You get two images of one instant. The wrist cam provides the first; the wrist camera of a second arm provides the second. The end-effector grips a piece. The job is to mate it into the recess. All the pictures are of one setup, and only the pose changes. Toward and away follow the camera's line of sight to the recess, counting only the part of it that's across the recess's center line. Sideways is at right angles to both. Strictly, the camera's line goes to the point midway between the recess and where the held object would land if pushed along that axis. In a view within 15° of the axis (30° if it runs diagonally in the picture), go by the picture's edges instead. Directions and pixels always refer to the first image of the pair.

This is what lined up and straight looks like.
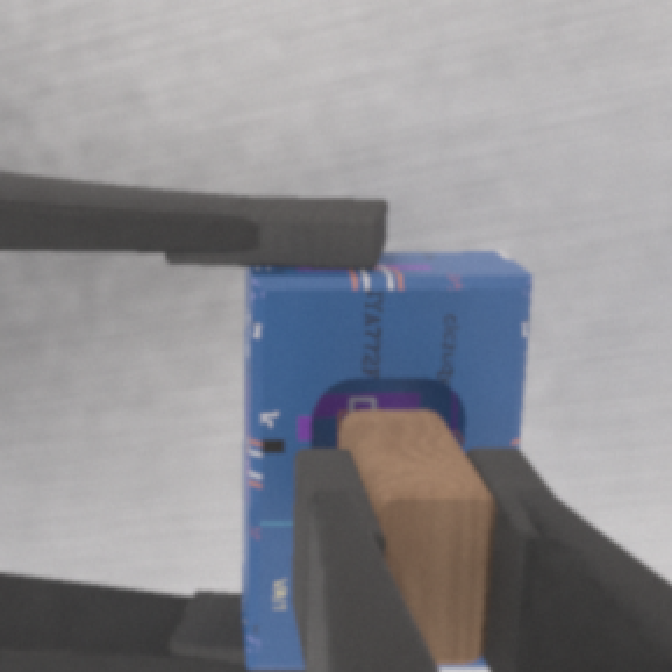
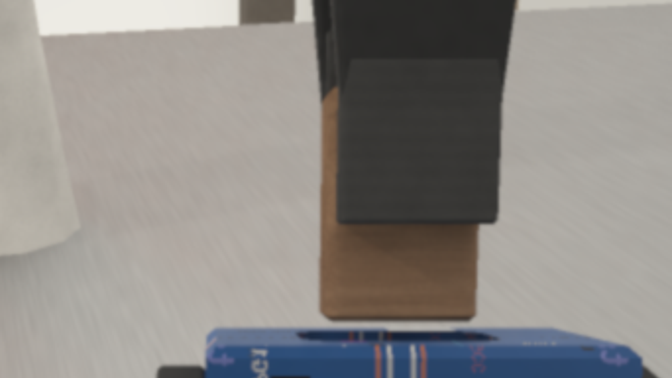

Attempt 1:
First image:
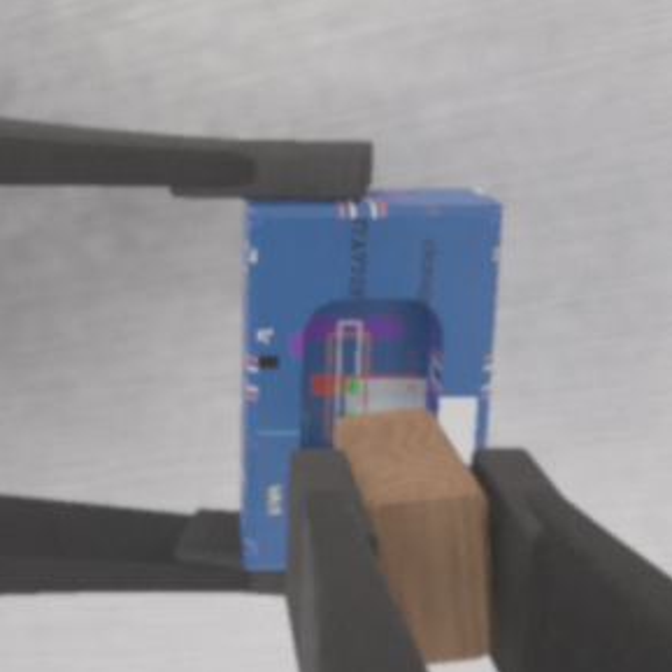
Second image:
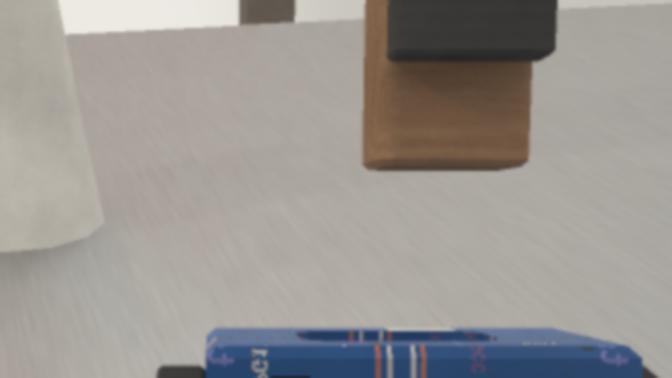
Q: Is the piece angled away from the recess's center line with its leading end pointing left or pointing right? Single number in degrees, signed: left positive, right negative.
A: 0

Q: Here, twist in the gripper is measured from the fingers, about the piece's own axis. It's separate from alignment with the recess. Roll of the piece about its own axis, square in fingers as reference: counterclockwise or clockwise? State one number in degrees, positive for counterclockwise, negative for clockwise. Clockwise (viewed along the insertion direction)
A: 7

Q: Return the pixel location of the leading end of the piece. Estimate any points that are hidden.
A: [388, 485]

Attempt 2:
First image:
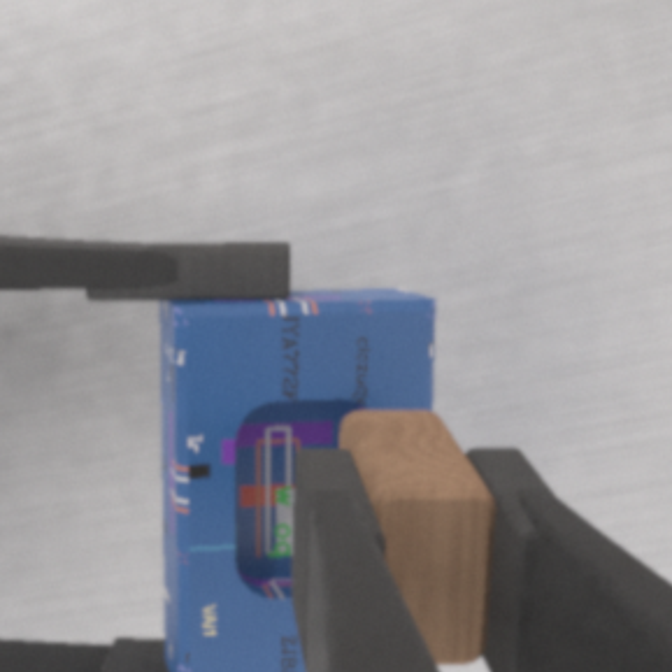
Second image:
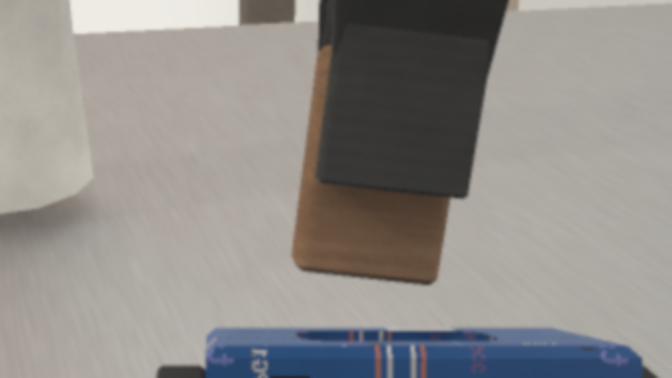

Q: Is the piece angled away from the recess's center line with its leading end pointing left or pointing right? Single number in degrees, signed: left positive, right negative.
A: -7

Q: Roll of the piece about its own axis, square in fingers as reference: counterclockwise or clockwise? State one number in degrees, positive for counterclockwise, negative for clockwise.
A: 0

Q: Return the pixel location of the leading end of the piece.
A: [388, 485]
